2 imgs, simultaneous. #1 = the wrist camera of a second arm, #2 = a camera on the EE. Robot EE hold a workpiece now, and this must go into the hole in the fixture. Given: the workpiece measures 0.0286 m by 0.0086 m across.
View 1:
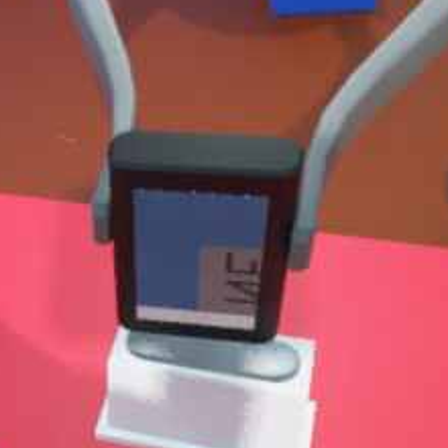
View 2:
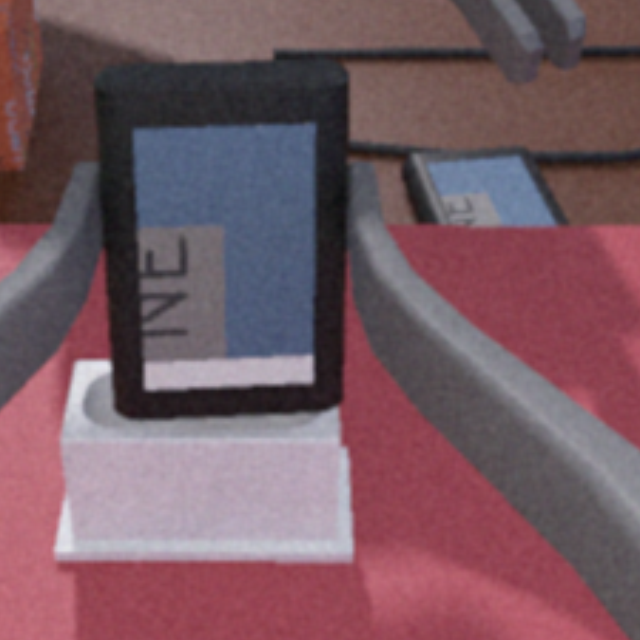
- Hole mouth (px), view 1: (211, 350)
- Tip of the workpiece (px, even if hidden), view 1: (196, 321)
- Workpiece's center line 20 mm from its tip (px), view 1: (199, 250)
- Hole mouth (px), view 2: (203, 398)
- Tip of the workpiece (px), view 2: (229, 401)
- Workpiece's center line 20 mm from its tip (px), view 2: (226, 257)
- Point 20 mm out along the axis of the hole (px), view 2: (197, 275)
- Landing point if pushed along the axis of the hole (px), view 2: (229, 419)
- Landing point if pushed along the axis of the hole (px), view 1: (195, 333)

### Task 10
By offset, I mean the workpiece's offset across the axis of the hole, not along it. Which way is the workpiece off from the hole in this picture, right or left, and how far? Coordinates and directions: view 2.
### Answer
Right, 3.2 mm

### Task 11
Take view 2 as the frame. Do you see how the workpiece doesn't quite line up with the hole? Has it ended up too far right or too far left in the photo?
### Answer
It's ended up too far right.

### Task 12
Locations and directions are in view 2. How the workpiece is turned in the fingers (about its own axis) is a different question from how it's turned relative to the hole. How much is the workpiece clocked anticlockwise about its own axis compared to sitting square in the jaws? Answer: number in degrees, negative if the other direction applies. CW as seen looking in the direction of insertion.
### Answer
+5

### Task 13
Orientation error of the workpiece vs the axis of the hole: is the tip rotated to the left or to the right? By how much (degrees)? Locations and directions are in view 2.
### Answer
Left, 1 degree

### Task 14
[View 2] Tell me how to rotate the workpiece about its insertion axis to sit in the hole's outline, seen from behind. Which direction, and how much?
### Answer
Clockwise, 5 degrees

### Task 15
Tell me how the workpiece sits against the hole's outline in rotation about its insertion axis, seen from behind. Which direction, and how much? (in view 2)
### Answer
Counterclockwise, 5 degrees

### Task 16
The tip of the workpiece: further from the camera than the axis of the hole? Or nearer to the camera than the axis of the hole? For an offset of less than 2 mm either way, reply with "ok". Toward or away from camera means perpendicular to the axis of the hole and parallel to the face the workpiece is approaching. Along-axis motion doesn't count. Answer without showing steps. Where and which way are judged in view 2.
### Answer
Nearer

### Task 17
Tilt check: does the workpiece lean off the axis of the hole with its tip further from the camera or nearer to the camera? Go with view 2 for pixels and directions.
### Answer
Nearer

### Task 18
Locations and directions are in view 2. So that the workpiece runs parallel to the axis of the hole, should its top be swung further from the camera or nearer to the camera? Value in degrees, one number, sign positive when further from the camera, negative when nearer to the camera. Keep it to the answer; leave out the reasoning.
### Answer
-10

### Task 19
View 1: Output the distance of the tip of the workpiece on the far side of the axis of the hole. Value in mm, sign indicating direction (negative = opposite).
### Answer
+4.1

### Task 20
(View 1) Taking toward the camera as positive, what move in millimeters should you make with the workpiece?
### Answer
4.1 mm
